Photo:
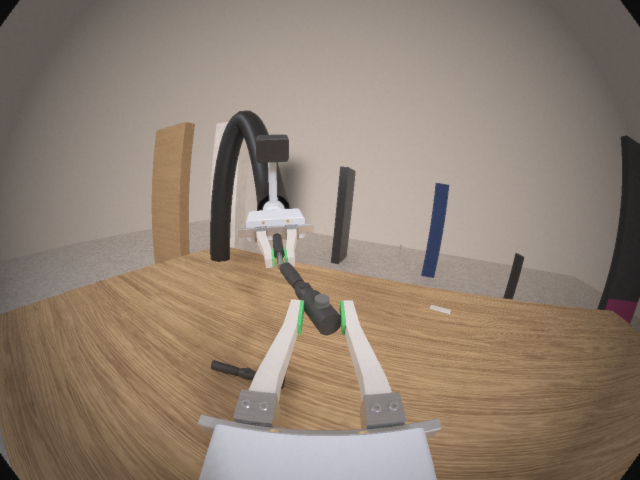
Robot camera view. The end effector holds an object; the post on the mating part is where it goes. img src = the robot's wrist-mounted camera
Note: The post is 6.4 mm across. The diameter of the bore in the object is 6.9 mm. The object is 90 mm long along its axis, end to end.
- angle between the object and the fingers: 27 degrees
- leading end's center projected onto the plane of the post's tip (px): (285, 266)
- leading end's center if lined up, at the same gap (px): (281, 268)
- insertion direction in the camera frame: [-0.21, -0.36, 0.91]
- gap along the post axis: 3.4 mm
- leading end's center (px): (285, 268)
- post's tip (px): (280, 266)
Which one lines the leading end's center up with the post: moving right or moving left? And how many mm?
left, 4.5 mm
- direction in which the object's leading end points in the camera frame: [-0.45, -0.33, 0.83]
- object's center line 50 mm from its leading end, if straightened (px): (291, 297)
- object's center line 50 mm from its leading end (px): (306, 294)
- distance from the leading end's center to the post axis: 4.5 mm
